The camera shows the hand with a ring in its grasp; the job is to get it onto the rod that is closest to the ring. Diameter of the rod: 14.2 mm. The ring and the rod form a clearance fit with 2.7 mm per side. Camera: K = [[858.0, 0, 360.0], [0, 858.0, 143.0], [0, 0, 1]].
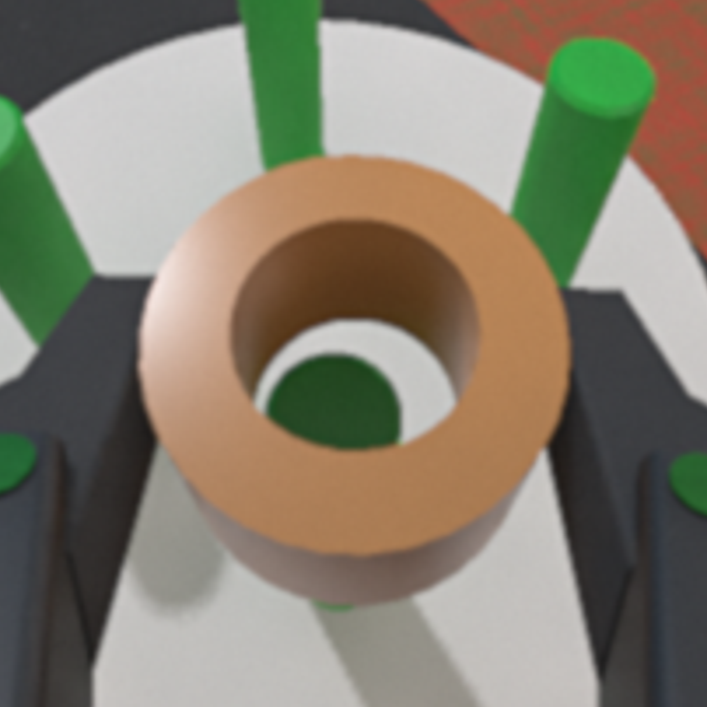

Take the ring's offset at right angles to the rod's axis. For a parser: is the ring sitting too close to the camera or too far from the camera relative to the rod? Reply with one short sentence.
It is too close to the camera.
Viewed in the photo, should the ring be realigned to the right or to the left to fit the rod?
Left
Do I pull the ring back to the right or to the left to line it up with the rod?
left
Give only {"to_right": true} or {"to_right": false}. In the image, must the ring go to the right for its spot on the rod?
{"to_right": false}
